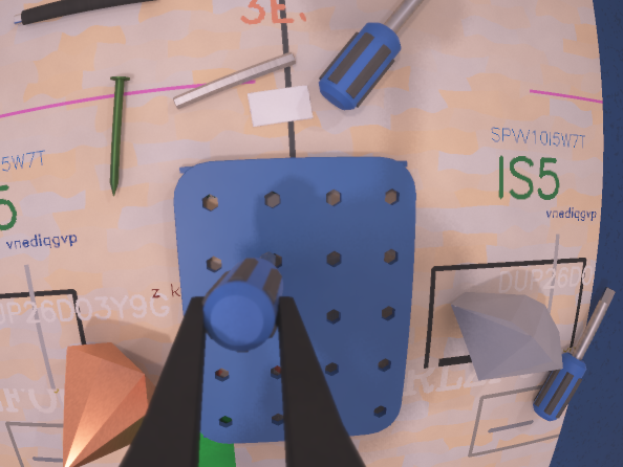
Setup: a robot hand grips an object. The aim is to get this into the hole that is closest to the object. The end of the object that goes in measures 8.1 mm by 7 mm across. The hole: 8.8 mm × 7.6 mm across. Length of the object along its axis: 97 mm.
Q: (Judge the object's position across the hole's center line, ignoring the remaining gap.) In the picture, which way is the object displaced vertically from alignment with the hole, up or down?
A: Up
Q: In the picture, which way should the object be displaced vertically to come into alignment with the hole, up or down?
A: Down
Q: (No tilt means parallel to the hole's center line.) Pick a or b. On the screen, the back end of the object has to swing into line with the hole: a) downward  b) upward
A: a
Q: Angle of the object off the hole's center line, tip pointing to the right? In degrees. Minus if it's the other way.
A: 9
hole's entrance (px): [274, 261]
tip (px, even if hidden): [268, 259]
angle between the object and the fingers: 30°
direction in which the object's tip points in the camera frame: [0.15, -0.23, 0.96]
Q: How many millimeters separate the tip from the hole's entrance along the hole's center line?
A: Unclear when looking along the axis: about 0 to 16 mm. A side view would help.
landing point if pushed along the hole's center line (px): [268, 257]
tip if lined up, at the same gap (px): [275, 263]
